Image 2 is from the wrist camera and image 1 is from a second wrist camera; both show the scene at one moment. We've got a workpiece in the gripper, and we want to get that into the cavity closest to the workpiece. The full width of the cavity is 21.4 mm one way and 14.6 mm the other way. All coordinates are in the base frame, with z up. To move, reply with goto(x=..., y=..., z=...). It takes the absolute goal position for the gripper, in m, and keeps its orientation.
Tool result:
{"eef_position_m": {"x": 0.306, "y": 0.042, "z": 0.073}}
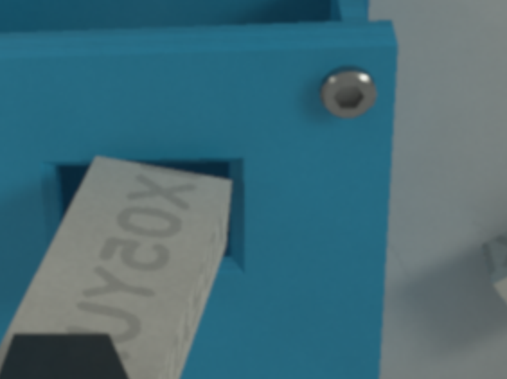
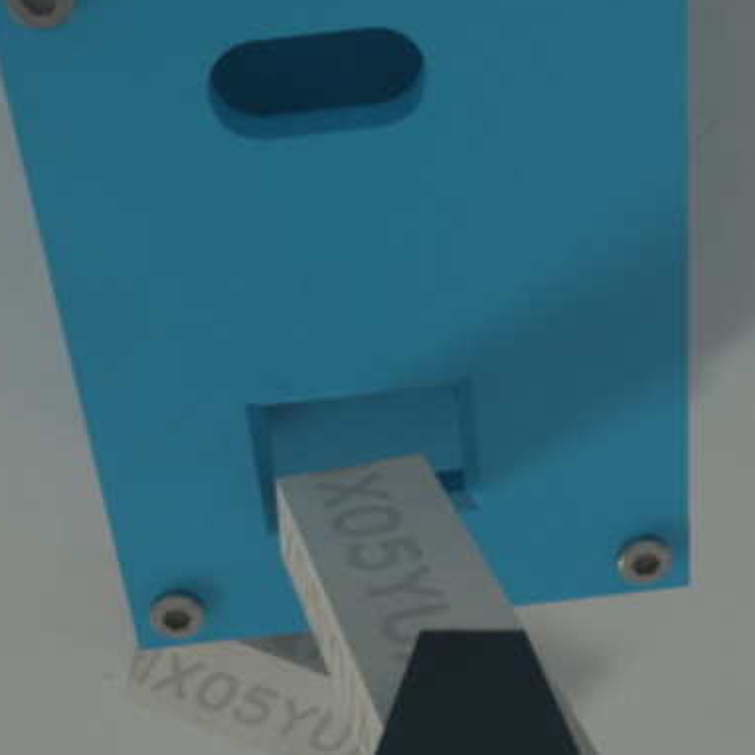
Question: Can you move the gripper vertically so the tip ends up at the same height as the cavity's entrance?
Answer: goto(x=0.306, y=0.042, z=0.071)
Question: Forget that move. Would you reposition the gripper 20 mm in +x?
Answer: goto(x=0.326, y=0.042, z=0.073)
